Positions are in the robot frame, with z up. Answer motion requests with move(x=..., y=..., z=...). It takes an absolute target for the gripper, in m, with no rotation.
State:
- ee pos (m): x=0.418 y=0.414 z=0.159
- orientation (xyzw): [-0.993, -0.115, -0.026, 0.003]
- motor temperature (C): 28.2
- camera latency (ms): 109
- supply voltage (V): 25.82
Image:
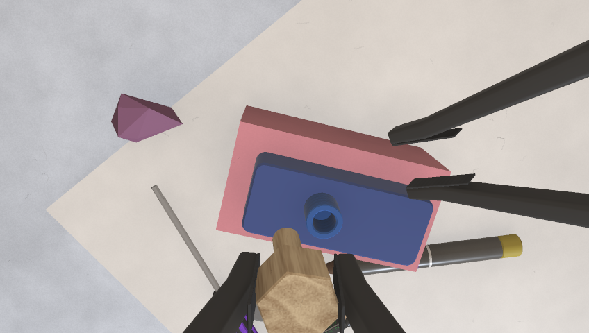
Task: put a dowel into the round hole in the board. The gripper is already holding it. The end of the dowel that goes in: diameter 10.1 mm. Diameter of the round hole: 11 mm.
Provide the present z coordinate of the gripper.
0.159 m
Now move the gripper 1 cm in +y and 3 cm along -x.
move(x=0.388, y=0.424, z=0.159)
